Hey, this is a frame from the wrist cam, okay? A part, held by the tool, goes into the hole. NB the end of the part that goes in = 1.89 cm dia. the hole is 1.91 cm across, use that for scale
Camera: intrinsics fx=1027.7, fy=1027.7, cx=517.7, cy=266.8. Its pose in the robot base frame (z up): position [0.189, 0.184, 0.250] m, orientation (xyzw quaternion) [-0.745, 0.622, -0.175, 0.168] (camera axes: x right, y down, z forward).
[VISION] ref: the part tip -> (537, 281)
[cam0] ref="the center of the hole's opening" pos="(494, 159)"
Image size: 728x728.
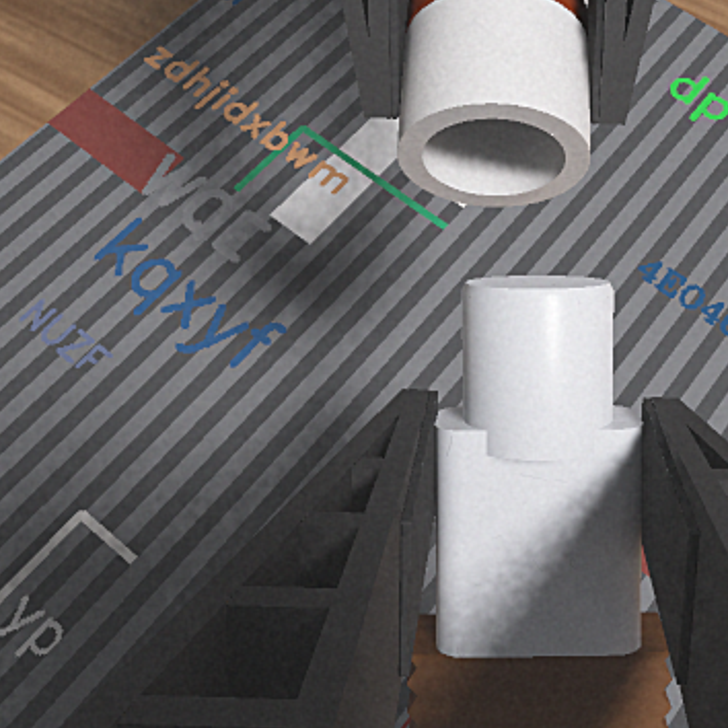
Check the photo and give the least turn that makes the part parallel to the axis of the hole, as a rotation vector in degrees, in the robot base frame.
[-5, 30, -2]
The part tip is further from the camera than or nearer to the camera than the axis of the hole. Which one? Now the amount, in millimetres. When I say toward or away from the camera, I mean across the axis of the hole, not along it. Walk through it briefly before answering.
Tip at (537, 281), hole at (494, 159)
Gap along the axis ≈ 18.1 mm
Pushed straight in, it lands at (538, 157)
Its miss has a component of 2.2 px nearer to the camera
Scale that way ≈ 4.03 px/mm
Offset = 2.2 / 4.03 = 0.5 mm
Answer: nearer, 0.5 mm
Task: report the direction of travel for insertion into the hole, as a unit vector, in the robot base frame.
[0.99, 0.16, 0.03]
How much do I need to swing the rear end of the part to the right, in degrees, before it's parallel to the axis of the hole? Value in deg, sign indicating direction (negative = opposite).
-1
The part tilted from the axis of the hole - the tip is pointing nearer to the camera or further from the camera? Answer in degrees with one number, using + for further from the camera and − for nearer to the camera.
-31
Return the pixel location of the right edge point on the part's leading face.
(609, 281)
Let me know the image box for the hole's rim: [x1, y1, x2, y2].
[422, 118, 565, 195]
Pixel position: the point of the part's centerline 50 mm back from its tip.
(537, 669)
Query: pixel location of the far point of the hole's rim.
(494, 195)
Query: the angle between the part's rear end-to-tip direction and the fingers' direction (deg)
81 deg
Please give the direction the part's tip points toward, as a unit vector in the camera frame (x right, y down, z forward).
[0.00, -1.00, -0.08]
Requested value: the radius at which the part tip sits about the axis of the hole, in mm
5.9 mm
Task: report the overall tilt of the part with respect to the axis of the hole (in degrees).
31 deg
